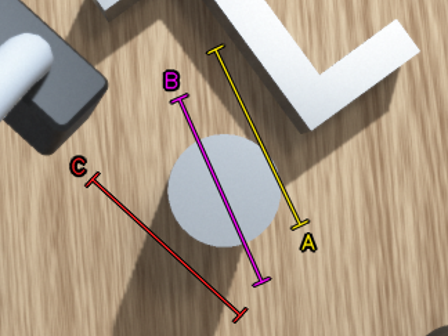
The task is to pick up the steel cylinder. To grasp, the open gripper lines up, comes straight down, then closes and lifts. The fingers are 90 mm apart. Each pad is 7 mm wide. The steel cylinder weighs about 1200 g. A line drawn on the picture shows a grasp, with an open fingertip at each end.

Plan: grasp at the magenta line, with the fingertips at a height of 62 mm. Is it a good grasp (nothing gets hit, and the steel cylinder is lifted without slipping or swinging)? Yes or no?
Yes
